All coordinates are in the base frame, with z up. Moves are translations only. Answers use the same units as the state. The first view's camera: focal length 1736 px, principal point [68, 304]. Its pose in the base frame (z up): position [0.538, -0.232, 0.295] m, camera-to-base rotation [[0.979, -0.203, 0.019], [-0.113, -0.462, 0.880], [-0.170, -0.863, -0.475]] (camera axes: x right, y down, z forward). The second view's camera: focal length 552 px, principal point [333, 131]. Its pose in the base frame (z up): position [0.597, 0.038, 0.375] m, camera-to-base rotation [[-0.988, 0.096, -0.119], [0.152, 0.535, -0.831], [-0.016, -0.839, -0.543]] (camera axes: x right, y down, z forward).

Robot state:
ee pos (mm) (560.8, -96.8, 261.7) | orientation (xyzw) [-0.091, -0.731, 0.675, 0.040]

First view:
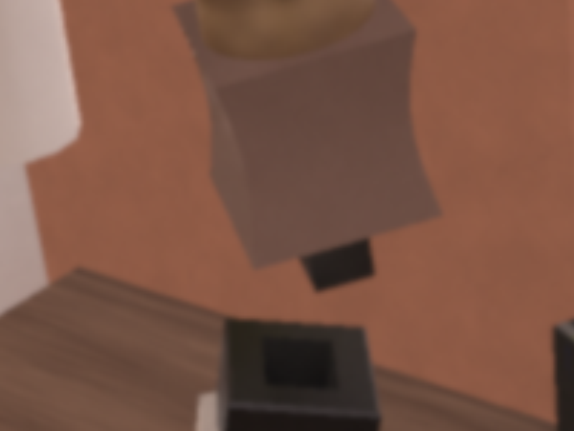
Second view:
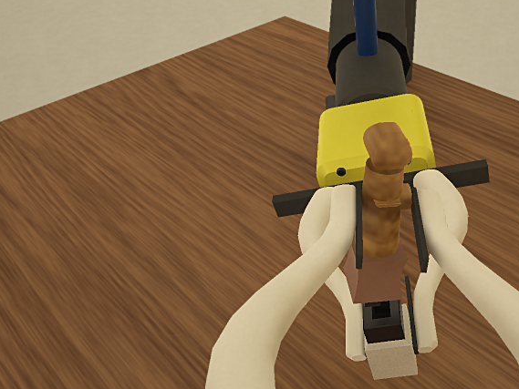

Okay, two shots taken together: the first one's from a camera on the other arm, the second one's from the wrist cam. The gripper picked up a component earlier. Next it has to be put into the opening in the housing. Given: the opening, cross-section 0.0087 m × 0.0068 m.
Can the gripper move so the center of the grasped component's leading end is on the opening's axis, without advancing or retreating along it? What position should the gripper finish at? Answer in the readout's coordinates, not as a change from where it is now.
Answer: (558.0, -99.2, 262.2)
